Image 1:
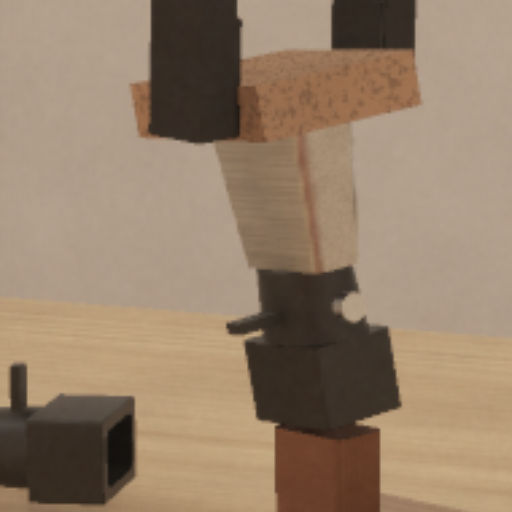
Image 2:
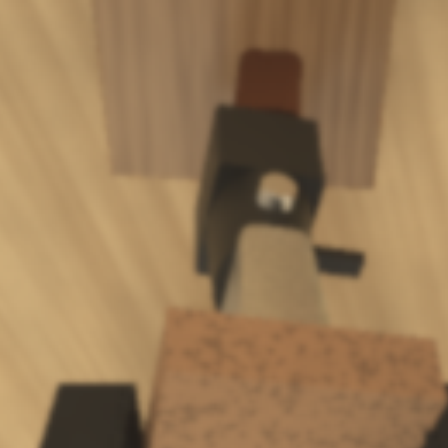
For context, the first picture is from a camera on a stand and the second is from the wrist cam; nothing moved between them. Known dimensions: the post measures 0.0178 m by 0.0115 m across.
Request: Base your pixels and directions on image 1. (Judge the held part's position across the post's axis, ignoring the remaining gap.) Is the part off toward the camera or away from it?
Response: away

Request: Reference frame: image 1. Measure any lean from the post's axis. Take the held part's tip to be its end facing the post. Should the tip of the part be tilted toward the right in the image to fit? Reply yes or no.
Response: no

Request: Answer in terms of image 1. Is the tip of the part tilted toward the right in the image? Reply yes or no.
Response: yes
